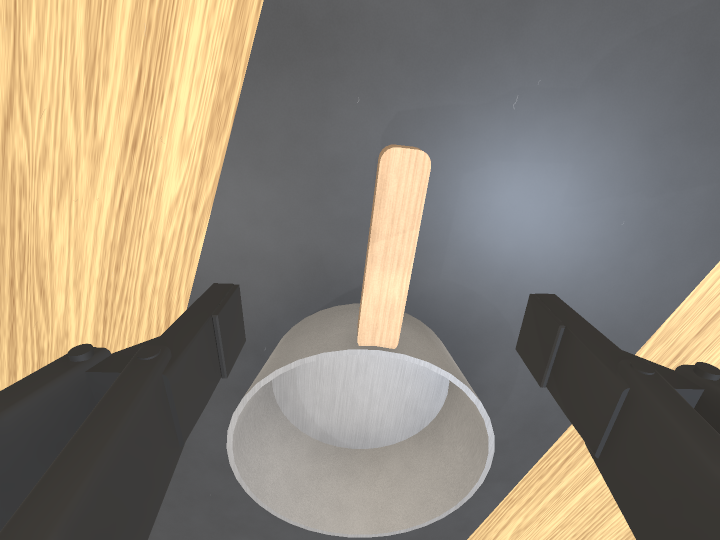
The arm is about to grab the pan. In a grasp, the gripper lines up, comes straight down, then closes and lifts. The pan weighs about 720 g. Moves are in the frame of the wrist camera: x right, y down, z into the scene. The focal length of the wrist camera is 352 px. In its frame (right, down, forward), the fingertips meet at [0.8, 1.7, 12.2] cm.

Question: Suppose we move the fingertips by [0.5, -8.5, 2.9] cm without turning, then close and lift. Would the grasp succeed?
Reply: No.

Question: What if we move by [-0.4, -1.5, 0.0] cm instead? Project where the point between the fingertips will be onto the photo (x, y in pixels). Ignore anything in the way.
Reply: [371, 274]

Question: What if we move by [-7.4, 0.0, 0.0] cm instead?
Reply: [169, 317]

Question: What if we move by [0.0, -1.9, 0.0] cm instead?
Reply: [383, 263]

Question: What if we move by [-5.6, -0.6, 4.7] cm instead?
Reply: [260, 291]
